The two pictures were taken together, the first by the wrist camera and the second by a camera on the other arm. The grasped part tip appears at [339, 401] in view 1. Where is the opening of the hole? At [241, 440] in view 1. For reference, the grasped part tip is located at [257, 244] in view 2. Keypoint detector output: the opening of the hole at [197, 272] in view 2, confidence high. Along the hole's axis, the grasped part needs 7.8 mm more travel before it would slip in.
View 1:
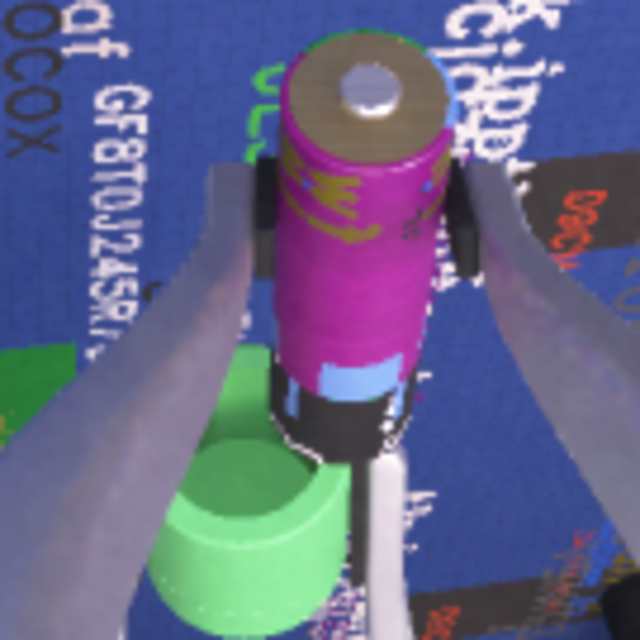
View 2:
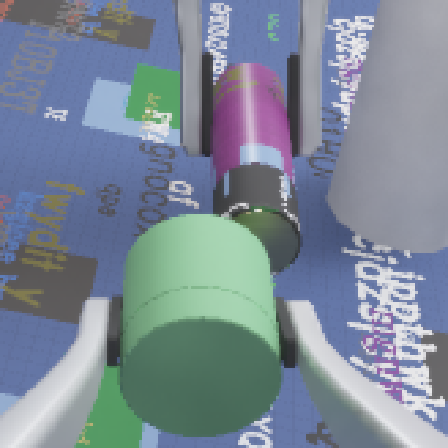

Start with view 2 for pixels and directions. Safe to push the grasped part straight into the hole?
Not yet. Shift the grasped part 9.8 mm to the left and 1.4 mm nearer to the camera. Then guide it straight in.
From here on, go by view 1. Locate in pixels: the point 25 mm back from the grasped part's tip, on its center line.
[352, 265]
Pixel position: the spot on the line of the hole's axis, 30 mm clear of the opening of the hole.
[235, 289]
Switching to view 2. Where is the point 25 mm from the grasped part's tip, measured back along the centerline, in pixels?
[252, 162]
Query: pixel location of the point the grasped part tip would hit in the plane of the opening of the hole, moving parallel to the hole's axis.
[260, 275]
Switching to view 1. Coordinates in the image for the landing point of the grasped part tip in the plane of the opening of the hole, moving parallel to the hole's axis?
[338, 437]
